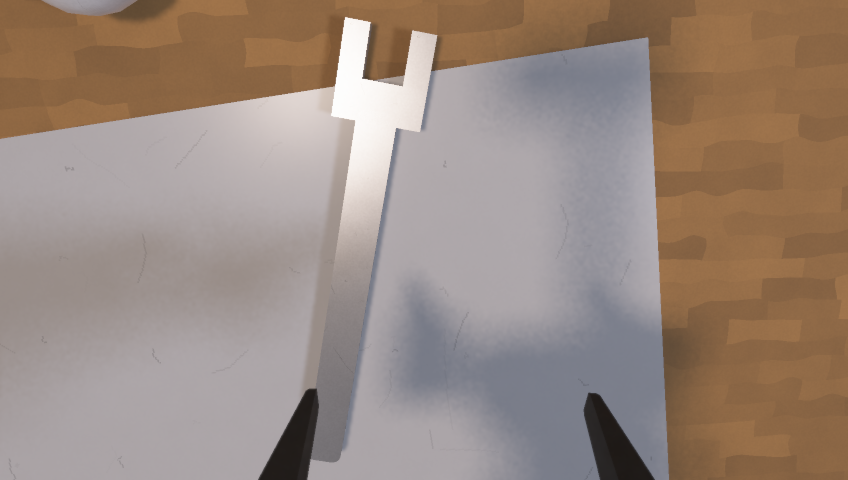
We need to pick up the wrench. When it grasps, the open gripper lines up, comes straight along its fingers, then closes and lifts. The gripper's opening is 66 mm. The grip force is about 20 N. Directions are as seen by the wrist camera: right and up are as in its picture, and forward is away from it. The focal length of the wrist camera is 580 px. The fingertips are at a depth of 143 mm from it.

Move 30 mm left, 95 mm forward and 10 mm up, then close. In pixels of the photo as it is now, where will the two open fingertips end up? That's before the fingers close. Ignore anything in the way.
(286, 309) and (447, 312)

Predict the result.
It's held firmly, and lifts cleanly.
